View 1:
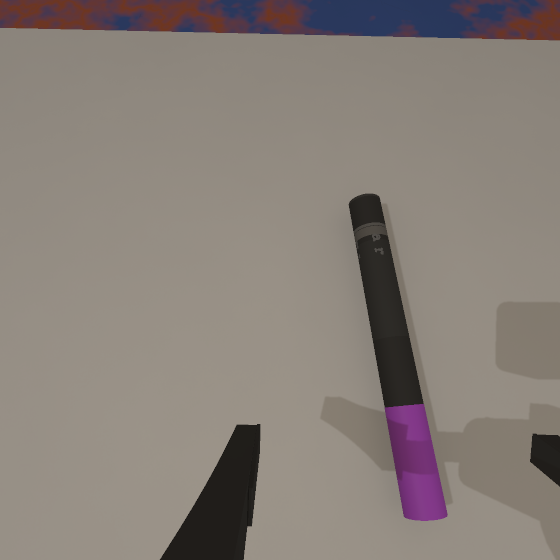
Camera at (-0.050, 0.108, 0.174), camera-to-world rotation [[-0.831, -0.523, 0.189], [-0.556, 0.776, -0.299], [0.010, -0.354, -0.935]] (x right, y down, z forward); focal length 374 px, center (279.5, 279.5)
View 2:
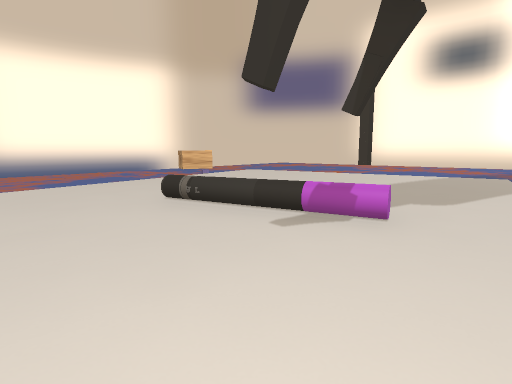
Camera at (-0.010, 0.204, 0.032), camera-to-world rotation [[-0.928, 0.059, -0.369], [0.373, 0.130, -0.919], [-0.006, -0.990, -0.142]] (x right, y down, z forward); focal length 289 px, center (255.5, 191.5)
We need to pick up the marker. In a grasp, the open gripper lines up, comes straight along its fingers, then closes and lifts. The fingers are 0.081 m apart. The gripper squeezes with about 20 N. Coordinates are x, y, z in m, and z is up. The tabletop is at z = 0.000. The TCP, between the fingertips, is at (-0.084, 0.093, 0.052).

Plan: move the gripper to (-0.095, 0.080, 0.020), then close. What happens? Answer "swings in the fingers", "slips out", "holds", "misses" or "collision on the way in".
misses
